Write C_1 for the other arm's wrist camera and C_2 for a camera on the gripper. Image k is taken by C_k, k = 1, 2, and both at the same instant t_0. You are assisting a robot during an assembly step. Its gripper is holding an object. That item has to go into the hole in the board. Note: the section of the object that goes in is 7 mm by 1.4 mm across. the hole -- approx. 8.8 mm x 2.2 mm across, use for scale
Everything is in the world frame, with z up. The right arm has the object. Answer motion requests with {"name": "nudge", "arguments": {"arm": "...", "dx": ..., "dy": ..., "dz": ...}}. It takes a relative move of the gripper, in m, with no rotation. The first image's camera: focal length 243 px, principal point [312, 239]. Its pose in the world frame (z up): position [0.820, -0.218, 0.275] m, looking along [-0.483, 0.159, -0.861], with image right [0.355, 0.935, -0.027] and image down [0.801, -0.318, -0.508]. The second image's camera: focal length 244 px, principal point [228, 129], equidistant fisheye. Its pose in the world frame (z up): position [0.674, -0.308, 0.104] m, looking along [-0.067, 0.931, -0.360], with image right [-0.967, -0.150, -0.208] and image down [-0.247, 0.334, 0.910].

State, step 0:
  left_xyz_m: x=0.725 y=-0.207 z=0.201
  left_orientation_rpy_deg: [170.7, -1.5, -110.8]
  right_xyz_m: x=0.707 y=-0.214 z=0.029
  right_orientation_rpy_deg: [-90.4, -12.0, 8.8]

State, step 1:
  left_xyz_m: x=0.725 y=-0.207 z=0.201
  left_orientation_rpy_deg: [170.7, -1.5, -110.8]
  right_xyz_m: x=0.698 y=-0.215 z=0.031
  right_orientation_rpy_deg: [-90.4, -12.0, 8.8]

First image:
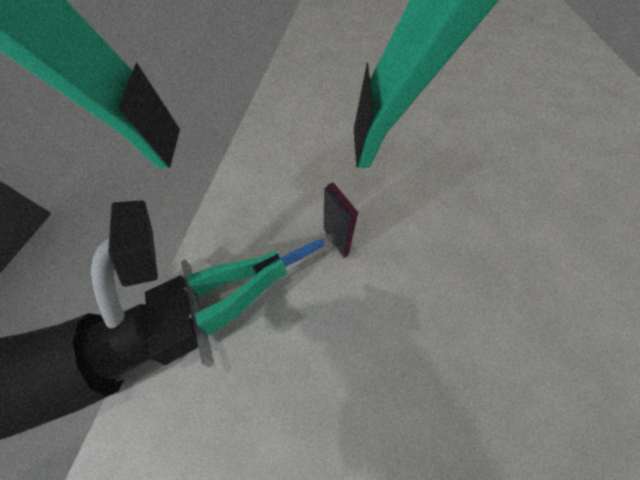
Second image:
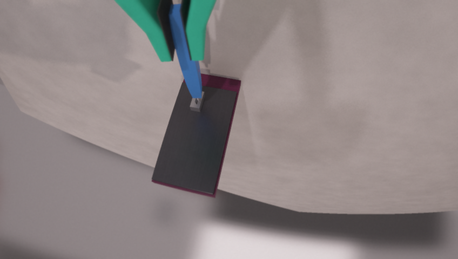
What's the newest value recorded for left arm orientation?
[170.7, -1.5, -110.8]
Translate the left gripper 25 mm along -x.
{"name": "nudge", "arguments": {"arm": "left", "dx": -0.025, "dy": 0.000, "dz": 0.000}}
